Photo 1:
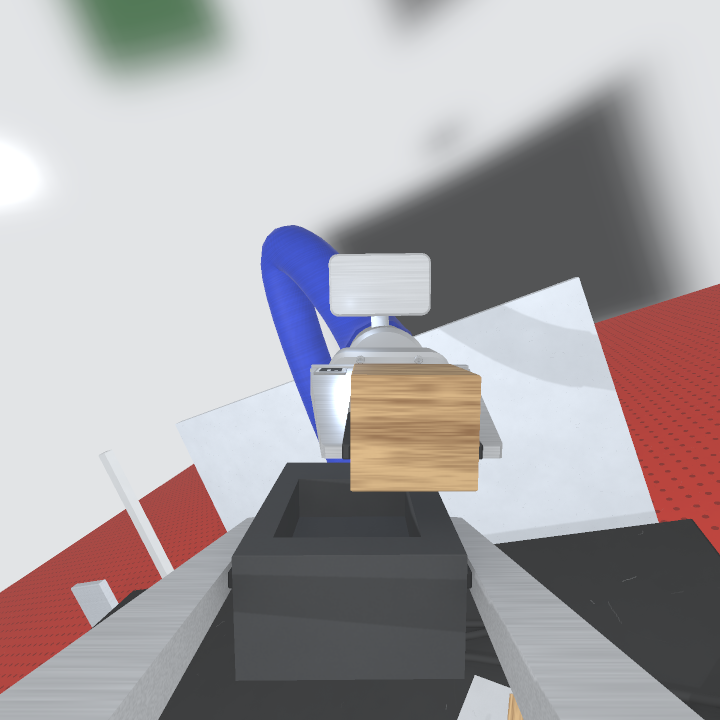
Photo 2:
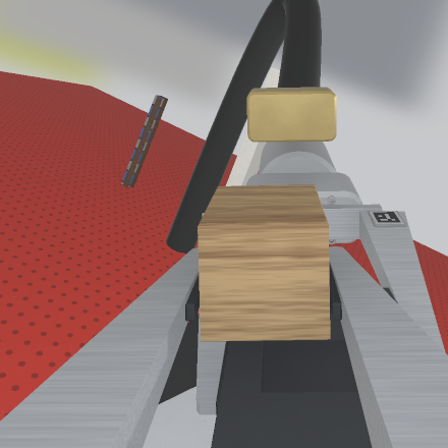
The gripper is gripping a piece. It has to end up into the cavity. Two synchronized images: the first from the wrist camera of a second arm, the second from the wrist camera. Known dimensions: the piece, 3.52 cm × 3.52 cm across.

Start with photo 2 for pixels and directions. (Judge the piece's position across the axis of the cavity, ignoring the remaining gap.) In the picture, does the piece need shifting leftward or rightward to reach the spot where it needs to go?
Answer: It needs shifting rightward.
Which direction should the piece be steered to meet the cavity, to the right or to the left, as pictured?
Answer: It should be steered to the right.
